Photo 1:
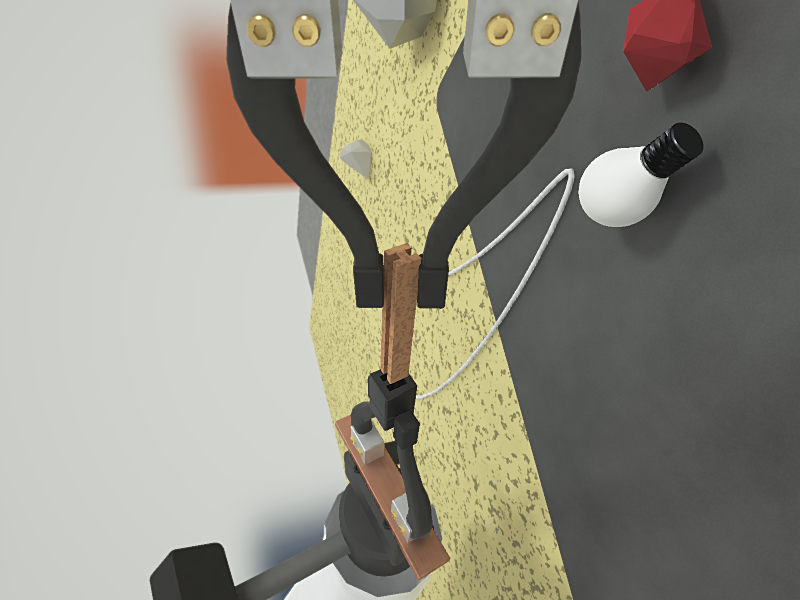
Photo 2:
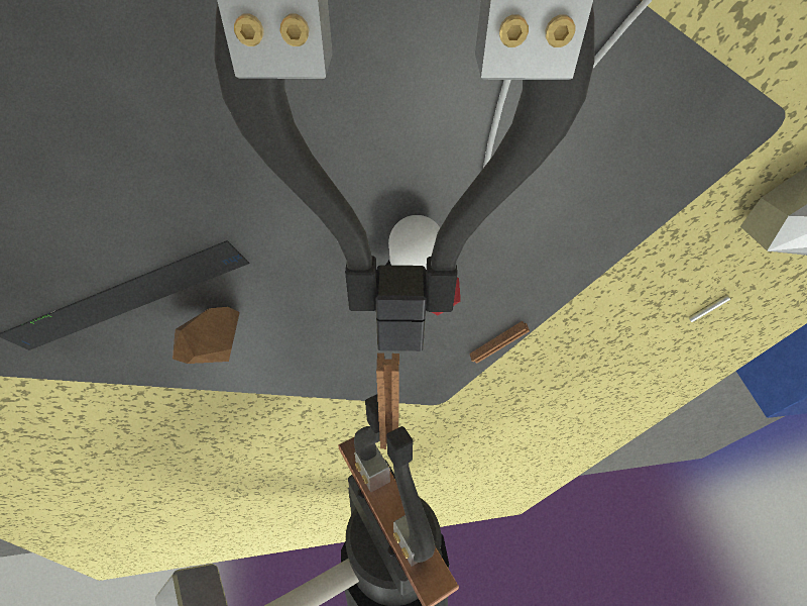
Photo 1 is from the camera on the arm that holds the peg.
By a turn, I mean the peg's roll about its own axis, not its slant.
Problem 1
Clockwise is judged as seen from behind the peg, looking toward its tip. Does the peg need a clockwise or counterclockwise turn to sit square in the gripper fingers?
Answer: Clockwise

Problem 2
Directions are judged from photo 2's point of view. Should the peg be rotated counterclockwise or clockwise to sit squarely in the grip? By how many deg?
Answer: 31° counterclockwise
